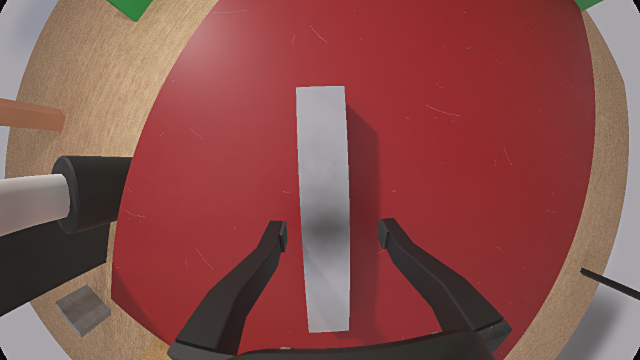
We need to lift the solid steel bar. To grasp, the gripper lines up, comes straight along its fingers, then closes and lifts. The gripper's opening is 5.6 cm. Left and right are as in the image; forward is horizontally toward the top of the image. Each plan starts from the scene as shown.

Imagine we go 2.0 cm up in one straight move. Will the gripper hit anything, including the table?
No.

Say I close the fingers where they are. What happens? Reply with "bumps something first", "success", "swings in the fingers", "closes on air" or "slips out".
success

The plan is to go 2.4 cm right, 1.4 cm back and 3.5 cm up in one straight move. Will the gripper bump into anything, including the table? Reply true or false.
false
